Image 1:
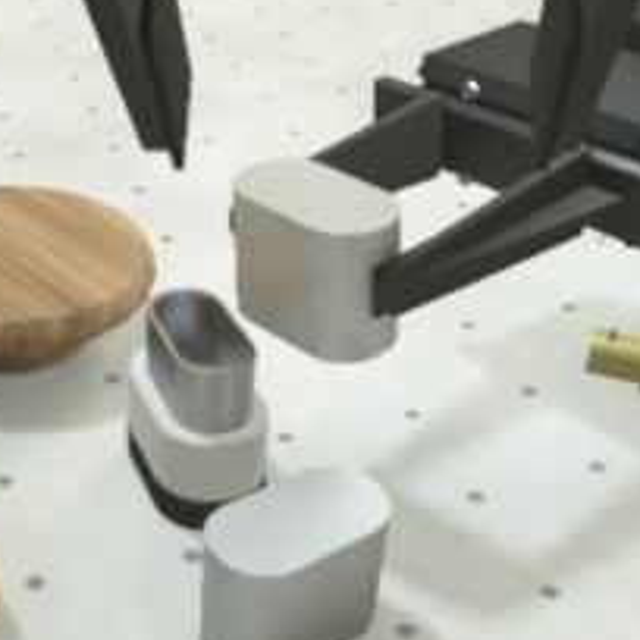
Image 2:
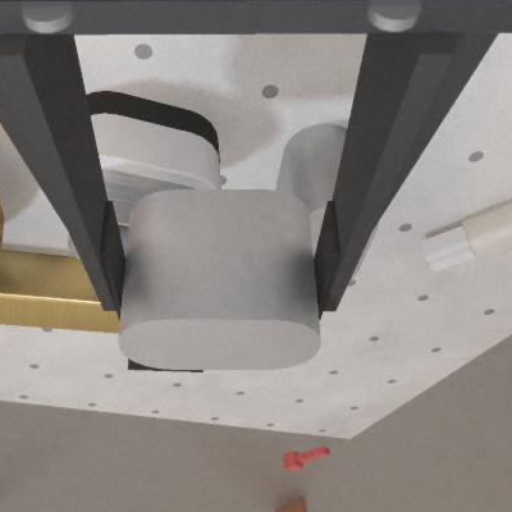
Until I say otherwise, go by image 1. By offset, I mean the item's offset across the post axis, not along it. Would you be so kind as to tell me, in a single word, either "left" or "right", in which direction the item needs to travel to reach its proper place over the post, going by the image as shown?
left

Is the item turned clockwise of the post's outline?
No.

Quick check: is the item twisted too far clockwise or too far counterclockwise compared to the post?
counterclockwise

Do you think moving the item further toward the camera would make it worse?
Yes

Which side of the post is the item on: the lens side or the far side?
the lens side

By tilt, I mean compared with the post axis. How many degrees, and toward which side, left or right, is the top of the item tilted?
5 degrees, left

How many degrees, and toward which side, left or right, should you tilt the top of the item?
5 degrees, right
